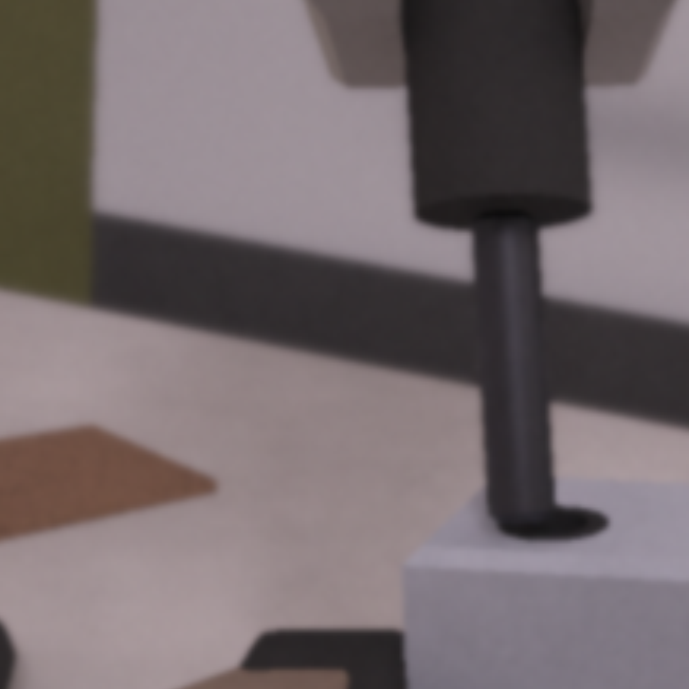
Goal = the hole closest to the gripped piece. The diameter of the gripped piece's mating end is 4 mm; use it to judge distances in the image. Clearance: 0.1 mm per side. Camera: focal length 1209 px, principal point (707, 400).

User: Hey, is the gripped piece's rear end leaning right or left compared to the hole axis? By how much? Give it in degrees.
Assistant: 2 degrees left
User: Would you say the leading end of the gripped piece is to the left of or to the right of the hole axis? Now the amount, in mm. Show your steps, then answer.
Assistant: Tip at (522, 522), hole at (553, 523)
Gap along the axis ≈ 1.1 mm
Pushed straight in, it lands at (523, 540)
Its miss has a component of 30.6 px left
Scale that way ≈ 17.06 px/mm
Offset = 30.6 / 17.06 = 1.8 mm
Final answer: 1.8 mm left
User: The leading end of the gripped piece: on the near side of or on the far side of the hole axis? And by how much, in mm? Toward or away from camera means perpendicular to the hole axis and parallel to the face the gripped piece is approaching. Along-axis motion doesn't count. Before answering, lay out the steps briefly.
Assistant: Tip at (522, 522), hole at (553, 523)
Gap along the axis ≈ 1.1 mm
Pushed straight in, it lands at (523, 540)
Its miss has a component of 15.8 px to the near side
Scale that way ≈ 5.47 px/mm
Offset = 15.8 / 5.47 = 2.9 mm
Final answer: 2.9 mm to the near side
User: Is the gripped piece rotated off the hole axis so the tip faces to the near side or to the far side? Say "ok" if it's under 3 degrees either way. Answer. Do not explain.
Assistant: near side
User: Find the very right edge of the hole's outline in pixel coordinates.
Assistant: (588, 522)
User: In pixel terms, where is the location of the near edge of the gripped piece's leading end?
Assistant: (522, 523)
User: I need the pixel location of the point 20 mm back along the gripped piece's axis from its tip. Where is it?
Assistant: (502, 180)
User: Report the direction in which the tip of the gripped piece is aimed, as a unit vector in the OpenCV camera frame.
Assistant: [0.07, 1.00, -0.06]
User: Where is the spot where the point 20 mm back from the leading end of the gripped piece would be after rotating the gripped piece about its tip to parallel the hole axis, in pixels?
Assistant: (515, 169)
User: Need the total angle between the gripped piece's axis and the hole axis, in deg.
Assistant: 17
